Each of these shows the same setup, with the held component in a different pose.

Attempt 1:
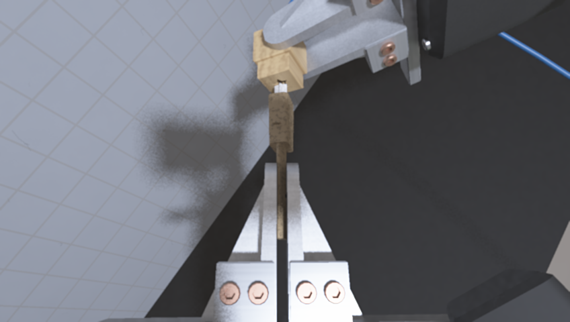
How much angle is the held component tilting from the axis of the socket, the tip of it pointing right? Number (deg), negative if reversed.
0
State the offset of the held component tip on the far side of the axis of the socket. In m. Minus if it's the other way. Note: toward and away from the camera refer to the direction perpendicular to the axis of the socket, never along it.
0.000
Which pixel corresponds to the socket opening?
(281, 83)

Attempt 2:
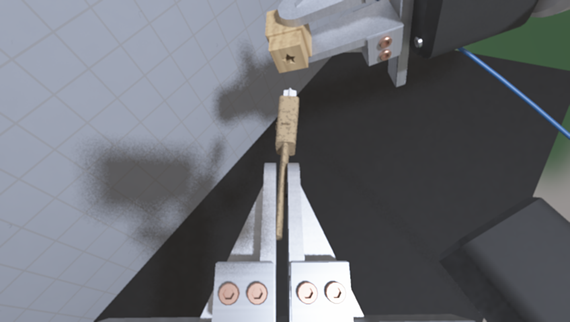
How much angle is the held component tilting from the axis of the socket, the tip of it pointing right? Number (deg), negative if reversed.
+3
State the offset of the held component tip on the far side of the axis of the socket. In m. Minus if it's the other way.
+0.002
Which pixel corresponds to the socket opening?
(289, 59)
